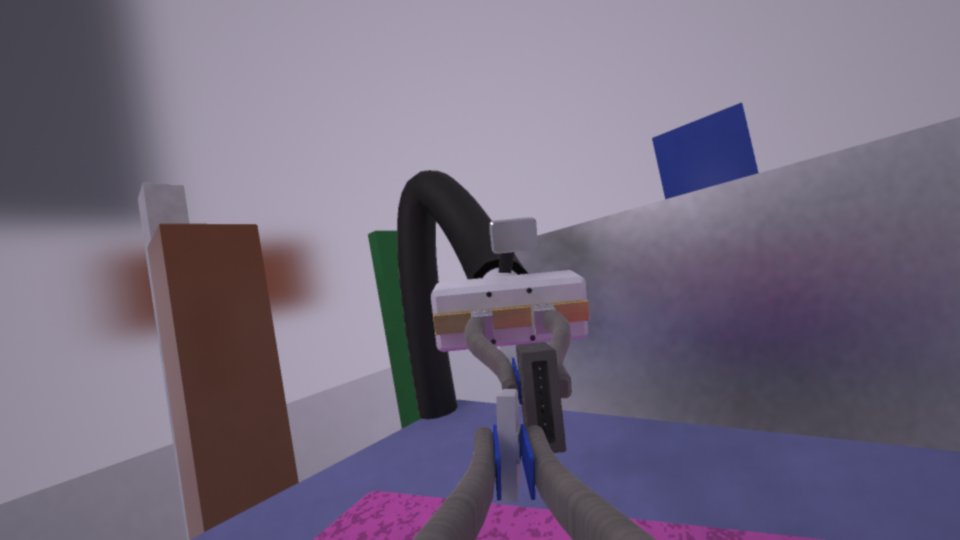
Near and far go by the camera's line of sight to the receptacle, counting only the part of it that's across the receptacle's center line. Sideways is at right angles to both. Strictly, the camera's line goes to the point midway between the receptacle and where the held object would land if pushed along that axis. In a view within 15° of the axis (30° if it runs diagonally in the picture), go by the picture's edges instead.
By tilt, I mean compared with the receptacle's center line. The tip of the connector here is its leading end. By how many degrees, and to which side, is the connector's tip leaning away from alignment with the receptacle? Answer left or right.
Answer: 8 degrees, right

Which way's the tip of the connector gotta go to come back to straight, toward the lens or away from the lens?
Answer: Toward

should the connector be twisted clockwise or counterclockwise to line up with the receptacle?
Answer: counterclockwise

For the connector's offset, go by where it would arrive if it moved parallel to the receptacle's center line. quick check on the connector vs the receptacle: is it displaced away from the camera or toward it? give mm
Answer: away from the camera, 5.5 mm

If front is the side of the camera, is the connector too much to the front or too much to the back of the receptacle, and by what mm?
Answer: Too much to the back, 5.5 mm.

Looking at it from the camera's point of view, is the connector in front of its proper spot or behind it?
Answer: behind

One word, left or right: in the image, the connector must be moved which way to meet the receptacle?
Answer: right

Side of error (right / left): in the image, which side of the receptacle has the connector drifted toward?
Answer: Left
